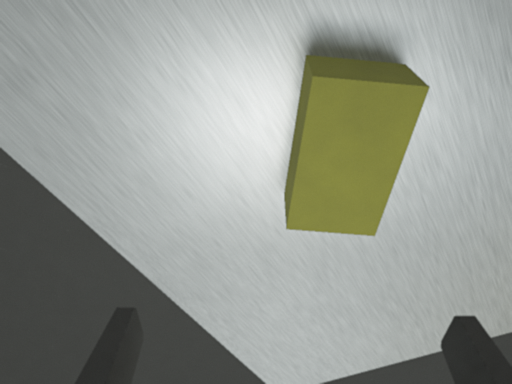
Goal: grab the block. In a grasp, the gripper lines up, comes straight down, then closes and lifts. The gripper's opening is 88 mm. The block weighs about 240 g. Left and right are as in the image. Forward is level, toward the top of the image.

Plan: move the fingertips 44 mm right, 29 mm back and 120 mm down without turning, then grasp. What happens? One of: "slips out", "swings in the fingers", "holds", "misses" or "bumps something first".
misses

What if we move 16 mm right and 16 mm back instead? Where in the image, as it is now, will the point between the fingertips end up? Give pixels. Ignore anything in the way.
[341, 356]

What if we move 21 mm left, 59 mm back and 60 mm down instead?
[238, 290]

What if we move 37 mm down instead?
[286, 236]

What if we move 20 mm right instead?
[362, 326]

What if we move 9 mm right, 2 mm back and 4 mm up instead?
[326, 345]

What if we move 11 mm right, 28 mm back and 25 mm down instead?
[314, 312]
